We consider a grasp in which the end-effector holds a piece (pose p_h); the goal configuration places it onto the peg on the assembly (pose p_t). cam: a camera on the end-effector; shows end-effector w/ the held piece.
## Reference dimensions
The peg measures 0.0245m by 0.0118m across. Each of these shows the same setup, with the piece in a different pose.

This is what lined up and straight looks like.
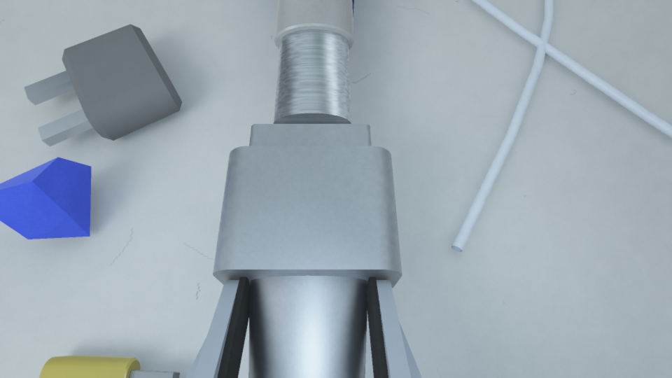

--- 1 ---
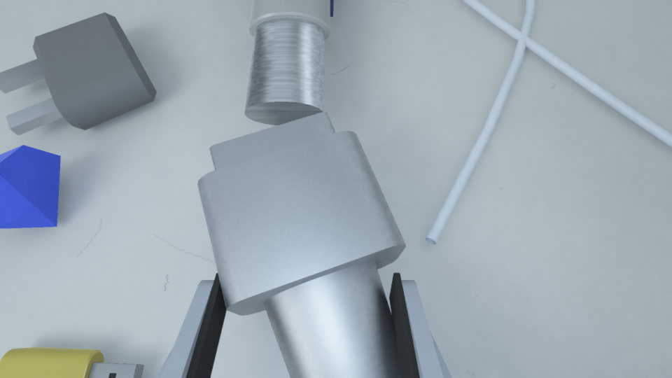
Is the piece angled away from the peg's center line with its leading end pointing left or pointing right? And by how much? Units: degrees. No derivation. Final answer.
20 degrees left
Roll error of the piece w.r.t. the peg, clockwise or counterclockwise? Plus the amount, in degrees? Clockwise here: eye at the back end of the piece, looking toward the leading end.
2 degrees counterclockwise
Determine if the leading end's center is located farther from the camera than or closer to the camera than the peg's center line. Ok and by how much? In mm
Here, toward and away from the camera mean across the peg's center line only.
1.3 mm farther
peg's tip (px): (284, 114)
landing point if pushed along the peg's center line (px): (276, 116)

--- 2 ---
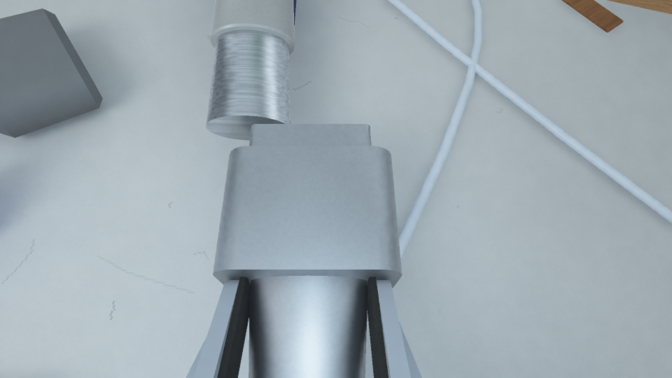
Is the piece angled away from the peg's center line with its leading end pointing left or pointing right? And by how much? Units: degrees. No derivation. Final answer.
3 degrees right
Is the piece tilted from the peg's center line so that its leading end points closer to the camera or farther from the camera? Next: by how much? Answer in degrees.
2 degrees closer
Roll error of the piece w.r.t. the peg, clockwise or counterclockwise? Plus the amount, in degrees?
8 degrees counterclockwise
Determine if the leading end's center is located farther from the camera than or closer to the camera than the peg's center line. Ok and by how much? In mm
2.8 mm farther
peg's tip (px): (248, 128)
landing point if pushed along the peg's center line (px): (311, 135)

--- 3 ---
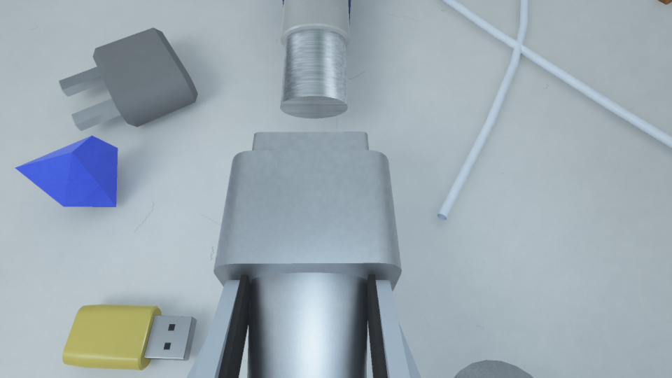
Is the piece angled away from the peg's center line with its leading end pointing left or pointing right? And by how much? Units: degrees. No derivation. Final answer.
0 degrees
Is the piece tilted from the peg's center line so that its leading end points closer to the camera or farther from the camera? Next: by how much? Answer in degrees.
4 degrees farther
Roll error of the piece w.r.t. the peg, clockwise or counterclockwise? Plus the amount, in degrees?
0 degrees
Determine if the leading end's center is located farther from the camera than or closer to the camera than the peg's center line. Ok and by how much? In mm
5.1 mm closer
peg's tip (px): (313, 107)
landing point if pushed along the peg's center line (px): (313, 97)
